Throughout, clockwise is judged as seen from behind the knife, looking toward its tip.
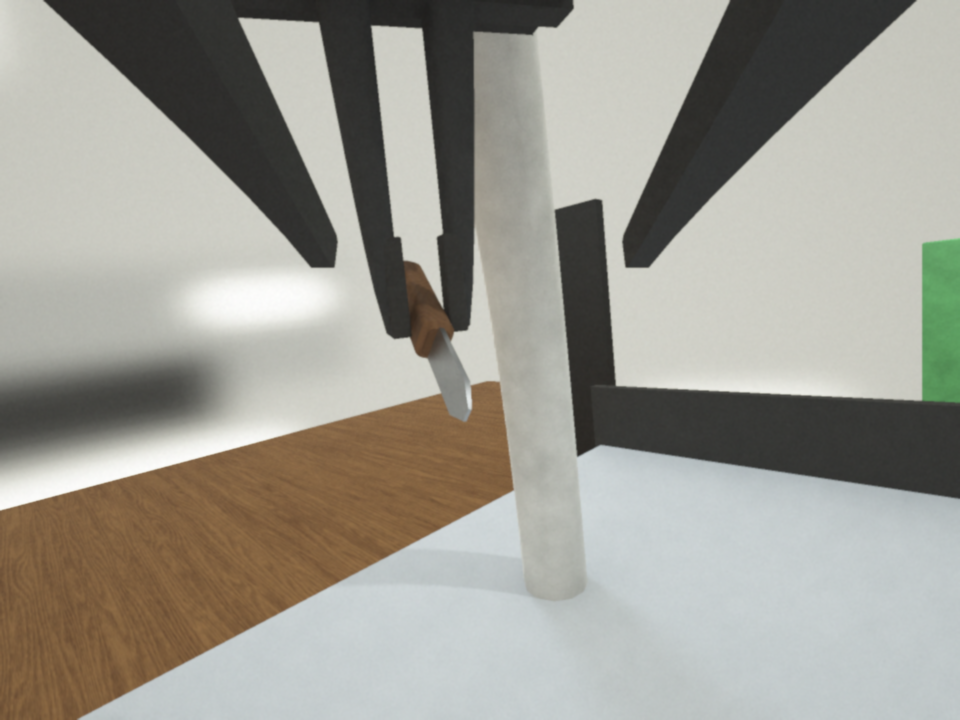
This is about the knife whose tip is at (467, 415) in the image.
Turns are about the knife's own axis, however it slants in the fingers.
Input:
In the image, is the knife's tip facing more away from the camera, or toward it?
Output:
Toward
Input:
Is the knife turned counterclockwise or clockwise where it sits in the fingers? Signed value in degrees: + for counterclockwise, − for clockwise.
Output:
19
